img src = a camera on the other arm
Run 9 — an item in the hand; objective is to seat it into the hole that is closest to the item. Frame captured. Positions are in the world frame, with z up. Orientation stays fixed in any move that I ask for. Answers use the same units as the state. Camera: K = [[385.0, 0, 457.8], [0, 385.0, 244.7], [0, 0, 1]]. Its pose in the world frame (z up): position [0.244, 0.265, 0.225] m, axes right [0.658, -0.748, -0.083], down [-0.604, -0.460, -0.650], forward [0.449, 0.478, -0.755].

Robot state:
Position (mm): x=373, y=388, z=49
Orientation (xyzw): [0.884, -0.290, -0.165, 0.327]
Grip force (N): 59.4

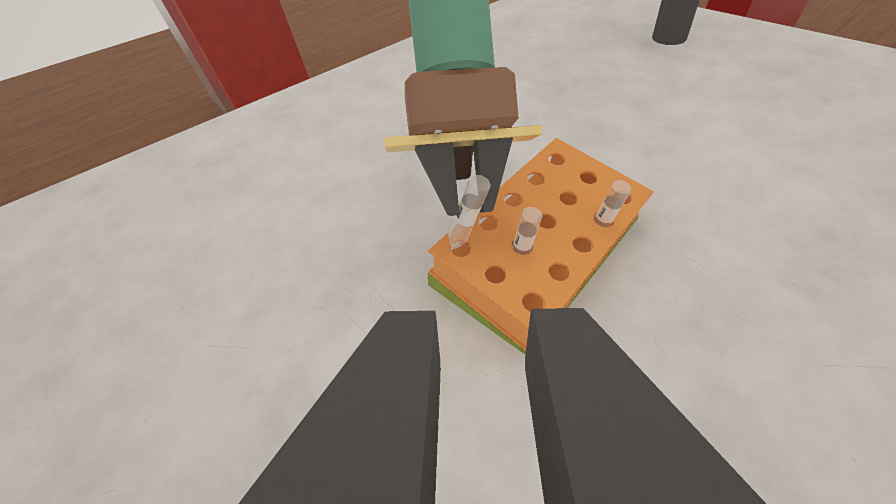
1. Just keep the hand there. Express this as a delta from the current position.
x=0, y=0, z=0

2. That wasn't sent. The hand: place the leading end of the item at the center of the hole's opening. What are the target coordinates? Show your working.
Now at x=373, y=388, z=49
Move by x=4, y=-3, z=-2
x: 373 + 4 = 377
y: 388 - 3 = 385
z: 49 - 2 = 47
=> x=377, y=385, z=47

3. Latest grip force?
59.4 N
